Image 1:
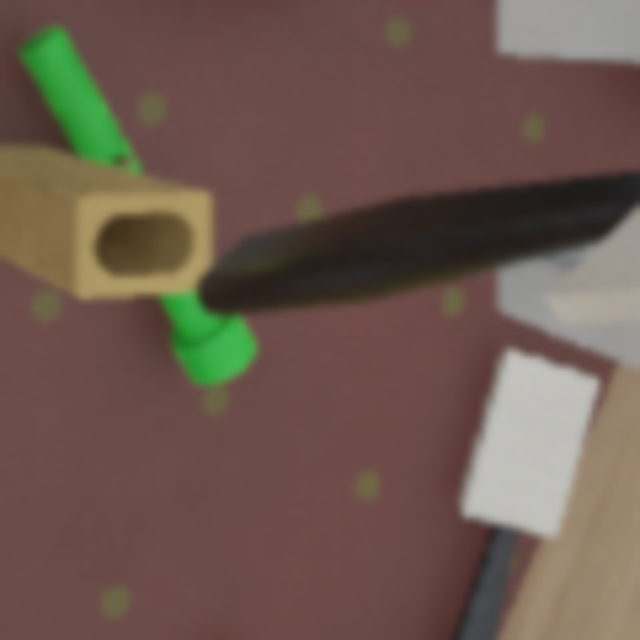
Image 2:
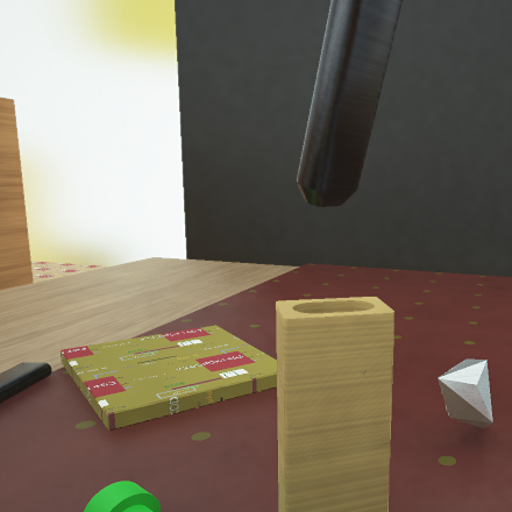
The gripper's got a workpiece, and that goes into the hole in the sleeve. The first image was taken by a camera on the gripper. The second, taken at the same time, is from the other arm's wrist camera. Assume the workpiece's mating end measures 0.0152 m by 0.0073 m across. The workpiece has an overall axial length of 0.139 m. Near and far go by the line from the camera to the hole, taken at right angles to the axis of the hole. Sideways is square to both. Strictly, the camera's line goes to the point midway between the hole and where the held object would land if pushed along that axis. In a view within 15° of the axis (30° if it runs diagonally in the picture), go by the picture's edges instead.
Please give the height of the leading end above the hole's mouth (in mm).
23.1

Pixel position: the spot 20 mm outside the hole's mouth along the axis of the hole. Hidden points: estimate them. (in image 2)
[335, 217]

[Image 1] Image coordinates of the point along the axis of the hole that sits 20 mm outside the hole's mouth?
[206, 267]

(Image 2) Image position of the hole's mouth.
[334, 306]

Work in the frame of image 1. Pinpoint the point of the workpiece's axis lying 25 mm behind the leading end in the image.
[298, 264]

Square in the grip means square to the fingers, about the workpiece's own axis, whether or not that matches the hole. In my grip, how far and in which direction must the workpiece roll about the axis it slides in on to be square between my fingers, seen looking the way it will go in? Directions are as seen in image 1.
33.0° clockwise

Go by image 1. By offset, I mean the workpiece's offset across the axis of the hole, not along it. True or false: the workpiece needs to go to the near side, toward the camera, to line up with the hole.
True

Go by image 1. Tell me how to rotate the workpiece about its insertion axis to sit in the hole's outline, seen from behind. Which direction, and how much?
Clockwise, 33.8 degrees

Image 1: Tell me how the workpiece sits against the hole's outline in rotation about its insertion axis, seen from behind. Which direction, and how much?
Counterclockwise, 33.8 degrees

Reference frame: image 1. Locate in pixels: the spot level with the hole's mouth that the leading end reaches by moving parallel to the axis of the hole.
[157, 249]

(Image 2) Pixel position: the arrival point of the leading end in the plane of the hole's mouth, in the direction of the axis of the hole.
[323, 306]

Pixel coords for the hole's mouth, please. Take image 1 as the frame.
[145, 244]

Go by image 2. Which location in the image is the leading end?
[324, 202]

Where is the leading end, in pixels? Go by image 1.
[229, 276]

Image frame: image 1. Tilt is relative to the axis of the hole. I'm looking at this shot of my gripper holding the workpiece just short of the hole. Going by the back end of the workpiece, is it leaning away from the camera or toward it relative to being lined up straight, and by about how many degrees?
Toward the camera, 13.5°

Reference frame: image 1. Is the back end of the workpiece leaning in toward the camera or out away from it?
toward

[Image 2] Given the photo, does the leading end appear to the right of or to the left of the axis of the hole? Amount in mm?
2.3 mm left

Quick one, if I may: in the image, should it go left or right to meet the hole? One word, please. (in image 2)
right
